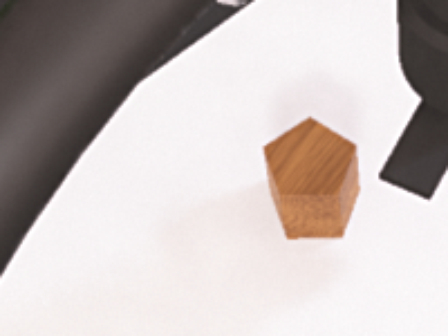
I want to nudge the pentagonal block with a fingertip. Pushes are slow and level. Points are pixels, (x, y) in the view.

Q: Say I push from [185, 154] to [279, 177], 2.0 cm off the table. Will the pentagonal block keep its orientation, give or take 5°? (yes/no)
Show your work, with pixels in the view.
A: In the view, it goes mostly right.
The center of mass is at [312, 182].
The push's line passes through the center of mass.
Pushing right, through the center of mass, slides it with almost no turn.
Answer: yes
